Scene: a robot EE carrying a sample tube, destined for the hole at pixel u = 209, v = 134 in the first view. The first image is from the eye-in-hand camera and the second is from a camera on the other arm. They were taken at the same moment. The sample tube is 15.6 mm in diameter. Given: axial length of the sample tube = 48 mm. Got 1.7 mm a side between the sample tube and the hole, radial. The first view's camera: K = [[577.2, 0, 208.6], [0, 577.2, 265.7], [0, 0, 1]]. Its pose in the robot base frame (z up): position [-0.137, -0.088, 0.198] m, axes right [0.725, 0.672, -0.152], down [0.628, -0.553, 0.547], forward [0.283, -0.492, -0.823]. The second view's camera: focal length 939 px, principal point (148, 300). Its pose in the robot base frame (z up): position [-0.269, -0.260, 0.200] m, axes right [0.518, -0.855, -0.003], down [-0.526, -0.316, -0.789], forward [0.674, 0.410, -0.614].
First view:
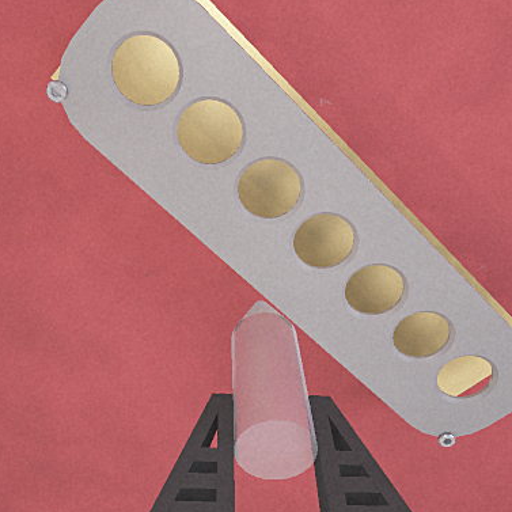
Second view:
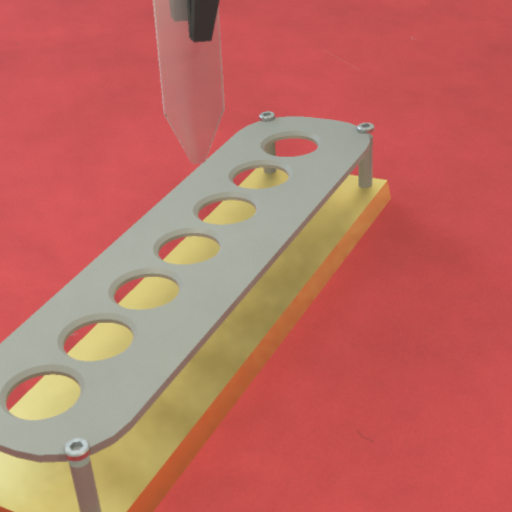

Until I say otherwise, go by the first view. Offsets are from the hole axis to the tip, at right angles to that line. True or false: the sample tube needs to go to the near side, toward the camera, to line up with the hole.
True

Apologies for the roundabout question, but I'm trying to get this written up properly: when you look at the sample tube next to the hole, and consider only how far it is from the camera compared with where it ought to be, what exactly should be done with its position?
Move it closer to the camera

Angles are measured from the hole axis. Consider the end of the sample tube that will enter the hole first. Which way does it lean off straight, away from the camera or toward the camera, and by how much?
Toward the camera, 1.7°

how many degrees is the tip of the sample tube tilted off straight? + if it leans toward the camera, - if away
+1.7°

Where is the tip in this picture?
(260, 307)

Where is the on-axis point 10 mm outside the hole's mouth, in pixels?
(207, 143)

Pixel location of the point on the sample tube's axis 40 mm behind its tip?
(272, 418)

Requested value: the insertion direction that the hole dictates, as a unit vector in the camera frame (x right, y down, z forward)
[0.06, -0.46, 0.88]

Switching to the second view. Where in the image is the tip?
(198, 161)

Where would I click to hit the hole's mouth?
(97, 336)

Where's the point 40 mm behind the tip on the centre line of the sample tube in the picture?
(185, 6)

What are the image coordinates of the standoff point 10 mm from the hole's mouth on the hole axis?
(91, 305)

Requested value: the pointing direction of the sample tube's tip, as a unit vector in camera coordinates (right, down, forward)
[0.10, 0.85, 0.52]

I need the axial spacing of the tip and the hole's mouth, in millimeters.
36.7 mm

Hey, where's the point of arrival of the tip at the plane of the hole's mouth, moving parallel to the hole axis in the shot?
(210, 278)

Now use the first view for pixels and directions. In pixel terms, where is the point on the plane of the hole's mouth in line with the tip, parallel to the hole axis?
(258, 245)

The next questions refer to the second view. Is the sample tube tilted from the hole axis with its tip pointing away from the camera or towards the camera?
towards

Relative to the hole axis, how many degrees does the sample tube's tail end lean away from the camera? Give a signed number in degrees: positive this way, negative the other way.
2.4
